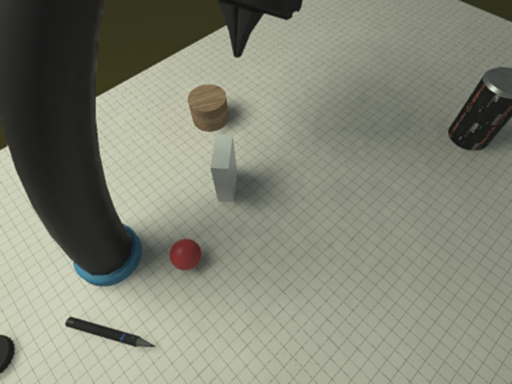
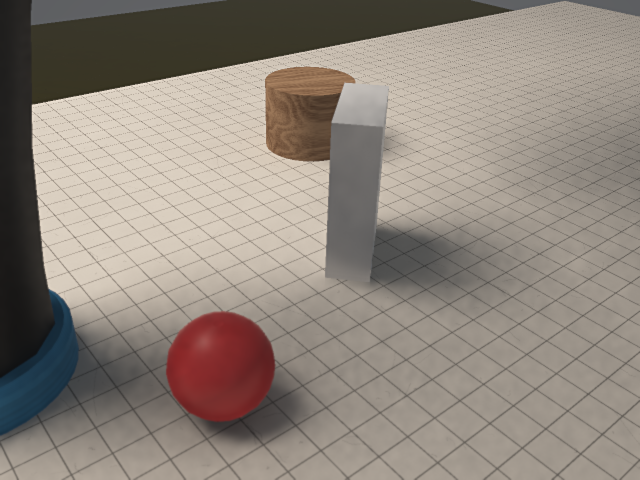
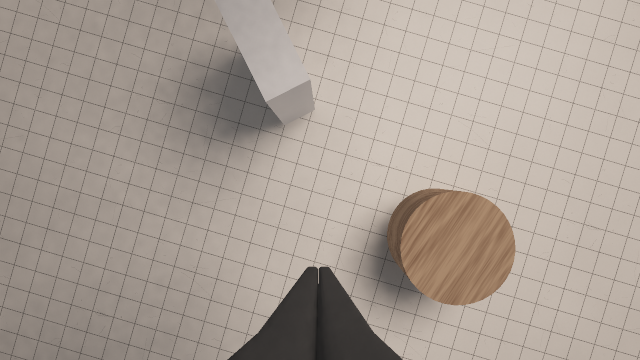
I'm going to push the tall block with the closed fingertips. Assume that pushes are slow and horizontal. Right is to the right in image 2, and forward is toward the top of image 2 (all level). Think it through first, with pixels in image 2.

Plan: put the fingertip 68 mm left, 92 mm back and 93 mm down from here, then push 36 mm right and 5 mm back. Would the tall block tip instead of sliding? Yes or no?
Center of mass: (357, 181)
Path: (289, 125) to (358, 131)
The push is 73 mm up, and the edge of the base is 12 mm past the center of mass.
Tipping takes table friction over about 0.2, and most tables have more.
Answer: Yes
